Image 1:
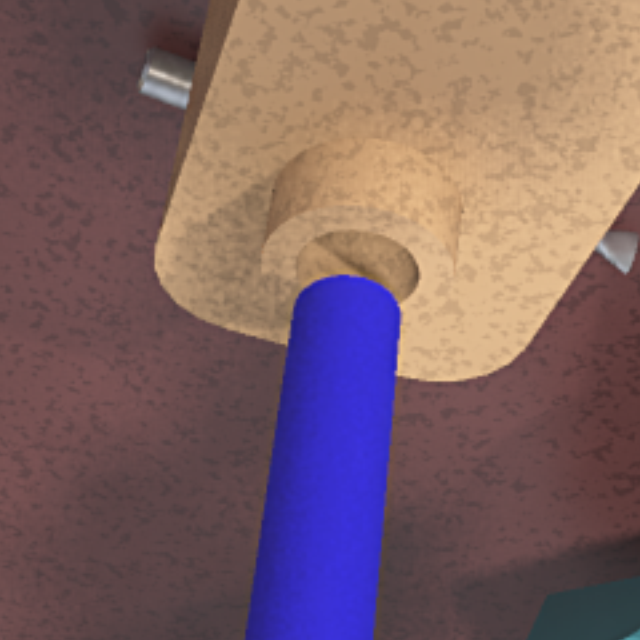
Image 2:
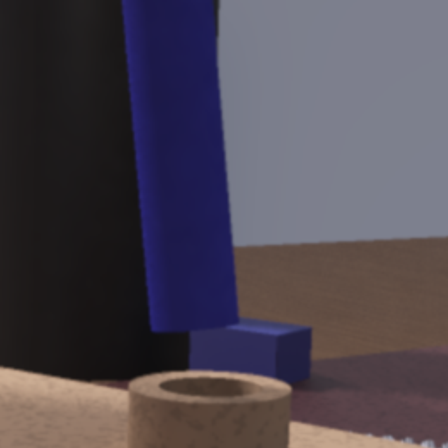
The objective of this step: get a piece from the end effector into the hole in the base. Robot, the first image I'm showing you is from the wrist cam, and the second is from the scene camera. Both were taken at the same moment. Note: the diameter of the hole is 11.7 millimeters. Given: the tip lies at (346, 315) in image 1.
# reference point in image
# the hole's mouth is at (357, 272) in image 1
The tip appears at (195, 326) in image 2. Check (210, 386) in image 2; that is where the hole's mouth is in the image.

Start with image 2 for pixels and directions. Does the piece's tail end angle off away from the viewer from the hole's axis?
yes
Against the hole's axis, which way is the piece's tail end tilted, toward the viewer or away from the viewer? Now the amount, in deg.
away, 4 degrees
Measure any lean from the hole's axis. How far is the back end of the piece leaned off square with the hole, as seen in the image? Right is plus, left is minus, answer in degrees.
-7°
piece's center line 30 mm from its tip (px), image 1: (316, 575)
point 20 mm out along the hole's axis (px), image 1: (332, 447)
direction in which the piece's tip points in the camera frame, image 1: [0.15, -0.76, 0.63]
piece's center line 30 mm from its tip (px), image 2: (172, 59)
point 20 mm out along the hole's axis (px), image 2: (217, 212)
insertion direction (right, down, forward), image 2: [-0.07, 0.98, 0.16]
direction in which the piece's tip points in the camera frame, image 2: [0.06, 0.99, 0.11]
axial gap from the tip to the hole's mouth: 7 mm
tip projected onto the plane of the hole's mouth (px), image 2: (193, 385)
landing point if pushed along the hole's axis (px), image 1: (354, 258)
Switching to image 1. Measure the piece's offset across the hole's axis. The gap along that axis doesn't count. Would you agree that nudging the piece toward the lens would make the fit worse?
Yes
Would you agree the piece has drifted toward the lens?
Yes
